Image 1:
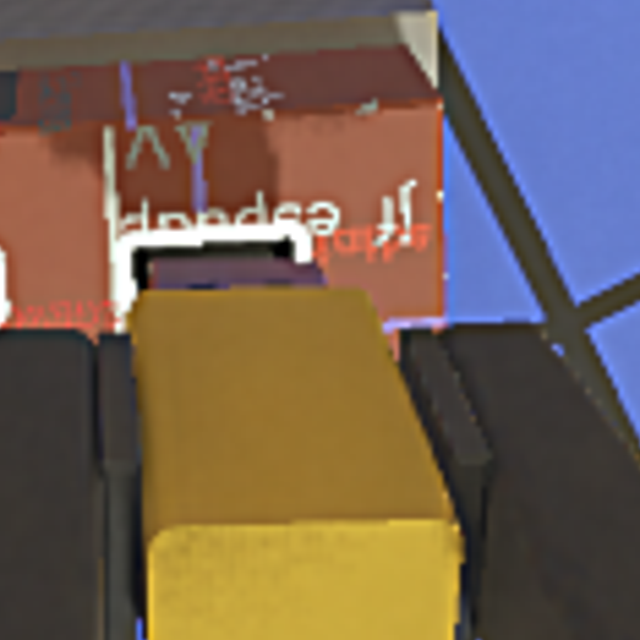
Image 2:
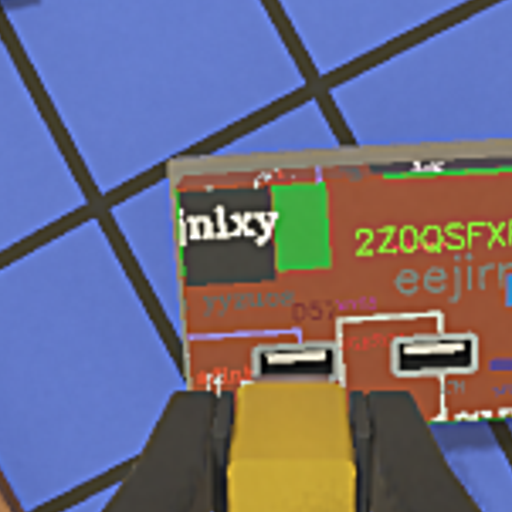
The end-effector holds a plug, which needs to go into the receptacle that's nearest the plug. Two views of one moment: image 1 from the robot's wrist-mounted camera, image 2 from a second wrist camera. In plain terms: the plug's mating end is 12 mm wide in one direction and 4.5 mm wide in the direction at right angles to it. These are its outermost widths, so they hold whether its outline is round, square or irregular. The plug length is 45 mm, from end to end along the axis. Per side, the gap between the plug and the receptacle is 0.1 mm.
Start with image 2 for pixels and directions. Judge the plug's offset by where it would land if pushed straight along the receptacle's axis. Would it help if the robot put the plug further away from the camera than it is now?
No
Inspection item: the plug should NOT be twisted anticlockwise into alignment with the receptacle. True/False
False
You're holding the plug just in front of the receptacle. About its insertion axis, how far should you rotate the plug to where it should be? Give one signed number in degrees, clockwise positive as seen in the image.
-4°
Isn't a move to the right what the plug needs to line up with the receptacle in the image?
Yes
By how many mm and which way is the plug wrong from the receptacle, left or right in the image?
0.8 mm left
